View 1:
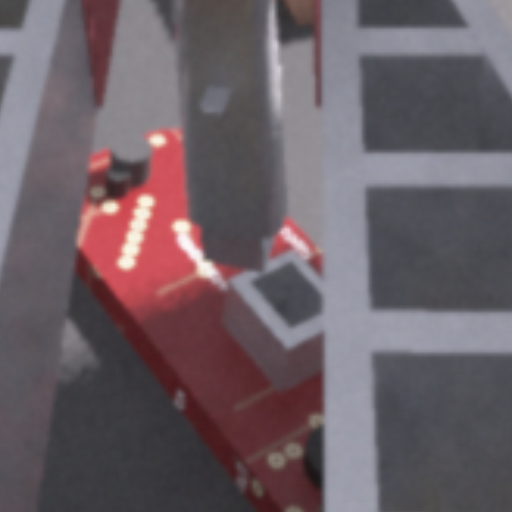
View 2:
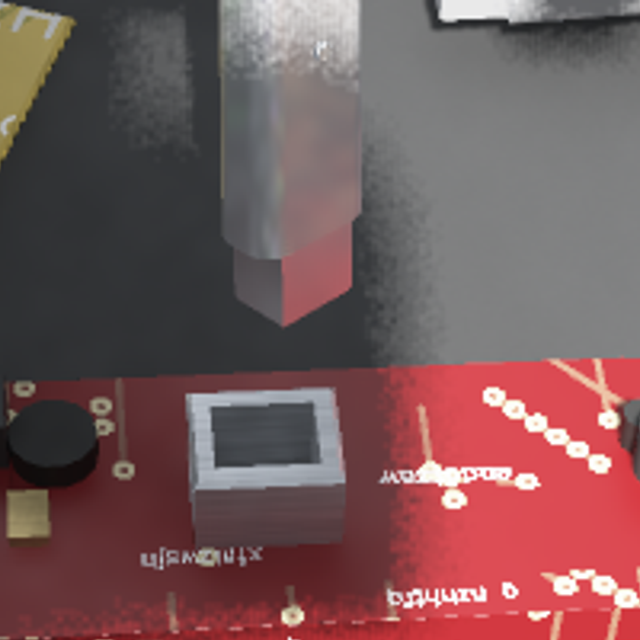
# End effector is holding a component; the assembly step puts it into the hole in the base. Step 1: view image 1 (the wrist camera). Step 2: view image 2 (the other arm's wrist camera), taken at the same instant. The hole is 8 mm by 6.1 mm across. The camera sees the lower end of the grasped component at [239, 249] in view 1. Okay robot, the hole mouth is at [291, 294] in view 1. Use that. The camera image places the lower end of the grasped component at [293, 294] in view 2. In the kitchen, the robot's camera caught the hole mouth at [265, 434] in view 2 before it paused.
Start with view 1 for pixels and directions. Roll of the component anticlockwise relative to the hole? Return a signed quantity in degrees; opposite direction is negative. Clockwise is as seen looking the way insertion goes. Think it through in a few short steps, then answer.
Across its lower end, its midline runs from [208, 243] to [270, 255]
Matched to the hole, that would run from [221, 229] to [258, 270]
So it's rolled about 39° anticlockwise
=> +39
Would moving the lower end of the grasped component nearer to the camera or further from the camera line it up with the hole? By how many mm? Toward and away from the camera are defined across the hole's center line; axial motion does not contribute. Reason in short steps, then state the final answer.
View 1: lower end at [239, 249], hole at [291, 294]
View 2: lower end at [293, 294], hole at [265, 434]
Let g be the gap along the axis, d the offset away from view 1's camera, and s the offset to the right in view 1
s ≈ -6.4 mm
In view 1 it looks 3.6 mm out along the axis: 0.69 g + 0.72 d + 0.02 s = 3.6
In view 2 it looks 10.3 mm out along the axis: 0.66 g - 0.46 d - 0.59 s = 10.3
Solving: g = 8.1 mm, d = -2.6 mm
=> Further, 2.6 mm
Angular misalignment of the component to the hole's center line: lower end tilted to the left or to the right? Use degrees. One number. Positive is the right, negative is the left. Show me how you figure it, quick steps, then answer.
Lower end at [239, 249]
30 mm back along its center line: [226, 50]
If it were straight, that would be at [268, 28]
The difference has a component of 37.1 px to the left
At about 10.15 px/mm, that's 37.1 / 10.15 = 3.7 mm
Its tail end leans asin(3.7 / 30) = 7° that way, so its lower end points to the right
=> +7
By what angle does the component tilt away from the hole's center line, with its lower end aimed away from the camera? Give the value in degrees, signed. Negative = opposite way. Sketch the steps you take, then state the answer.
If it were straight, the component would be seen about 45° from end-on
It's seen about 38° from end-on
Its tail end leans 45 - 38 = 7° nearer to the camera, so its lower end points further from the camera
=> +7
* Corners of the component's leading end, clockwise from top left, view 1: [215, 225], [276, 237], [264, 275], [202, 262]
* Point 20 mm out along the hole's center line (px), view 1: [312, 159]
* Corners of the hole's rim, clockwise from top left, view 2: [209, 406], [314, 402], [321, 463], [215, 468]
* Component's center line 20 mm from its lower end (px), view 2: [290, 46]
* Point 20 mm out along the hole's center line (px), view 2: [268, 237]
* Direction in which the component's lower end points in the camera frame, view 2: [-0.02, 0.68, 0.74]
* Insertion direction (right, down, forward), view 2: [-0.05, 0.53, 0.84]
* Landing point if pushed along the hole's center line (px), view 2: [291, 369]
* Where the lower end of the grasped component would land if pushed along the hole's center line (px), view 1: [232, 302]
